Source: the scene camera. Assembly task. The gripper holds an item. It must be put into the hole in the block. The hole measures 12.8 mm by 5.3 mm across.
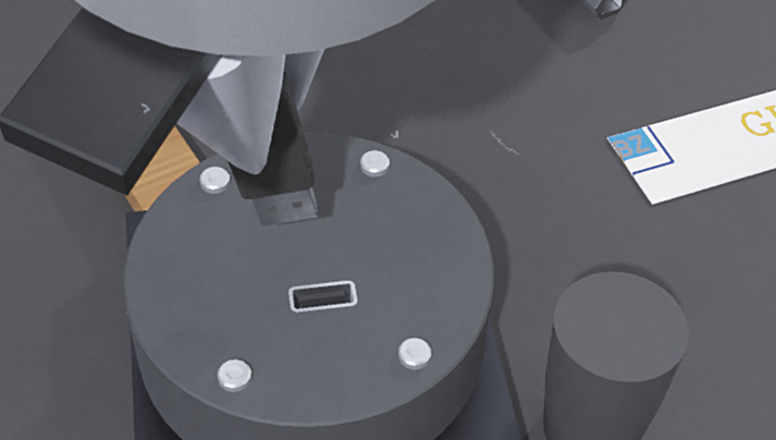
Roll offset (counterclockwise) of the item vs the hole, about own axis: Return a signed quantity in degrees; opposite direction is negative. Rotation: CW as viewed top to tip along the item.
-3
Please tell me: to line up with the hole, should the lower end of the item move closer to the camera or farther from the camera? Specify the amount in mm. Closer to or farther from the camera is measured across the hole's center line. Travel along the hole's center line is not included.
closer, 12 mm
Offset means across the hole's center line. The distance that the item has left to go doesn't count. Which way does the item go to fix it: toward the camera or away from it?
Toward the camera, 12 mm.
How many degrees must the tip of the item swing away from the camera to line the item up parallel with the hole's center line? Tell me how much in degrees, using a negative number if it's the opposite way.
-5
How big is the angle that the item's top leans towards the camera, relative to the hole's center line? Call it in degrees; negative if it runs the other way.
5
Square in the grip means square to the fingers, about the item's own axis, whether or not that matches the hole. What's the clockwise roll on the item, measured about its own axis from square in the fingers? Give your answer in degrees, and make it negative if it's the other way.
-32
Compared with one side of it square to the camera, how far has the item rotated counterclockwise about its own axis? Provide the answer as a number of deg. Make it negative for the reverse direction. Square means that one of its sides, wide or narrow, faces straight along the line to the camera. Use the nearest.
-12
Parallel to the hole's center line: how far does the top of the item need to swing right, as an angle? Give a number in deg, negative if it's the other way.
9
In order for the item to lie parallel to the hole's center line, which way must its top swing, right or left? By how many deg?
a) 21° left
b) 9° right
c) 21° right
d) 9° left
b
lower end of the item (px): [289, 213]
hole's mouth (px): [322, 296]
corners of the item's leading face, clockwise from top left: [260, 209], [316, 200], [317, 217], [261, 227]
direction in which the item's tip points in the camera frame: [0.13, 0.55, 0.82]
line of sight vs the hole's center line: 37°
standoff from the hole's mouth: 13 mm
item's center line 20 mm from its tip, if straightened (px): [285, 148]
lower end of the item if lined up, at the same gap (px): [321, 258]
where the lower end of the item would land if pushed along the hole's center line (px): [291, 251]
